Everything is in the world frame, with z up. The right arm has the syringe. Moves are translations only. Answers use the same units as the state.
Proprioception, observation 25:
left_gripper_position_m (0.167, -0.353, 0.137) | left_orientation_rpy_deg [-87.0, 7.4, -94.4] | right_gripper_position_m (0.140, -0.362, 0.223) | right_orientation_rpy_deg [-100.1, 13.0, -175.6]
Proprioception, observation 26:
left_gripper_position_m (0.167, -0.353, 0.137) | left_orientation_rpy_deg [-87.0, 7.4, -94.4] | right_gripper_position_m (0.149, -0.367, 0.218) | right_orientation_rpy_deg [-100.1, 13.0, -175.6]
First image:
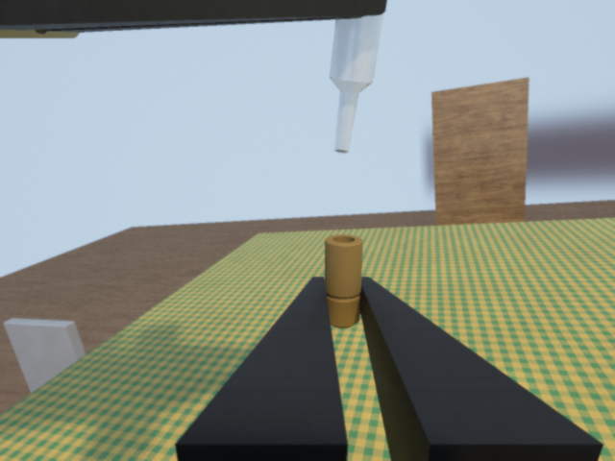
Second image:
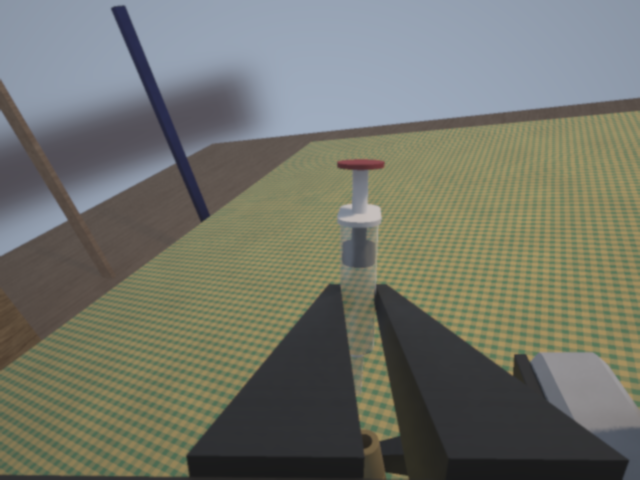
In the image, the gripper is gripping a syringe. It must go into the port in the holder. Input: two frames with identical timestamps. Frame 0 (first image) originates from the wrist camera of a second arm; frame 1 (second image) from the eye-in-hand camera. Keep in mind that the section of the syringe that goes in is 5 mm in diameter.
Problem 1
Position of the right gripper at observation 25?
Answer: (0.140, -0.362, 0.223)
